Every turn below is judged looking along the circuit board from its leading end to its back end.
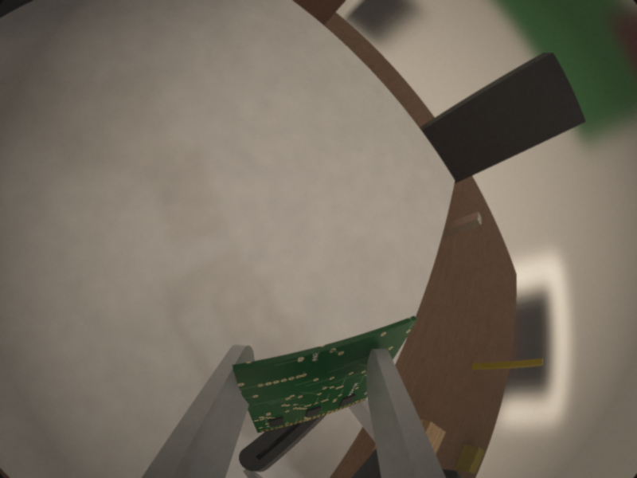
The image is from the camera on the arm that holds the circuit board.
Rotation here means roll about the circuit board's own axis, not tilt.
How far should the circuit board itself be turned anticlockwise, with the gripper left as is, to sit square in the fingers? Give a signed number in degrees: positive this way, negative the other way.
23
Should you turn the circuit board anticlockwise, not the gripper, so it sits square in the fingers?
Yes
